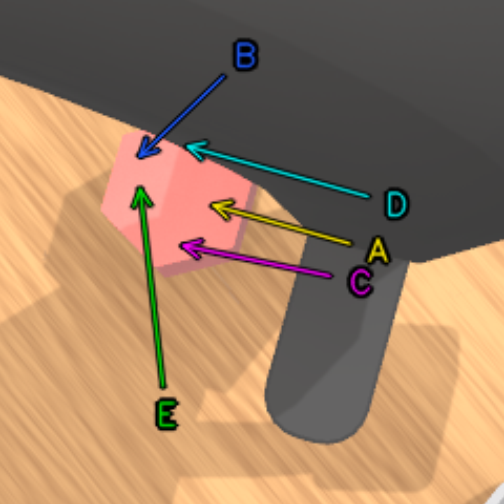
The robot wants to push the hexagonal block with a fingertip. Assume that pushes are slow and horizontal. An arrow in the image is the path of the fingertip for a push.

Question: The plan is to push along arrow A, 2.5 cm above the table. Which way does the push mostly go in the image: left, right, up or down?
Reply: left

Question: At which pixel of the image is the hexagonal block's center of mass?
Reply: (181, 199)

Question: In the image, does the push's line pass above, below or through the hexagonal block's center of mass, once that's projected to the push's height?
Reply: Through it

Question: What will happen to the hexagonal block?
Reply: It slides along with almost no turn.
